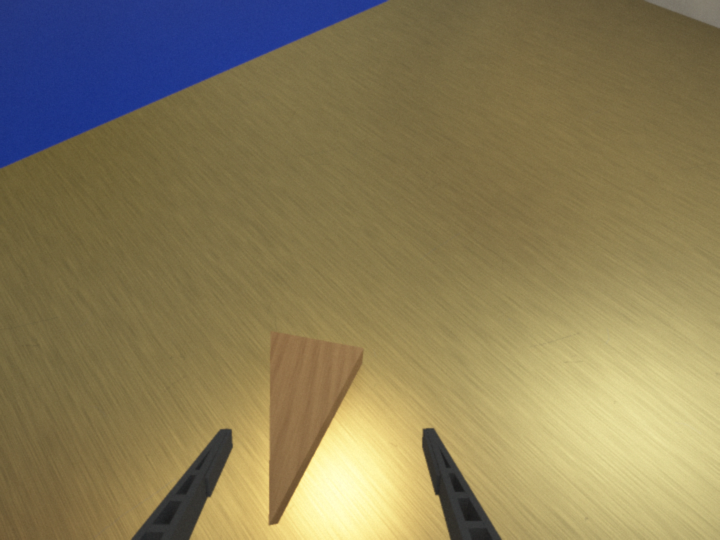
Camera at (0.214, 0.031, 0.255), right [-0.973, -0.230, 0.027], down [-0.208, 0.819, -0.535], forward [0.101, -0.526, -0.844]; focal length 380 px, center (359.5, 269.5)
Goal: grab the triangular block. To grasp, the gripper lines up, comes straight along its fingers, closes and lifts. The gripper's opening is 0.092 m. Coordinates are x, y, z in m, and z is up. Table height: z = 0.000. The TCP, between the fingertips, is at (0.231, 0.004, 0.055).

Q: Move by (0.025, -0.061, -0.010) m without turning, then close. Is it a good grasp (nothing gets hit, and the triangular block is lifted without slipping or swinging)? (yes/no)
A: no

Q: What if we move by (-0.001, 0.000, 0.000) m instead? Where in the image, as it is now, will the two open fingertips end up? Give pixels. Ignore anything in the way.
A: (233, 438) and (423, 437)

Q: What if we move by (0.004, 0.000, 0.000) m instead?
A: (224, 435) and (413, 434)
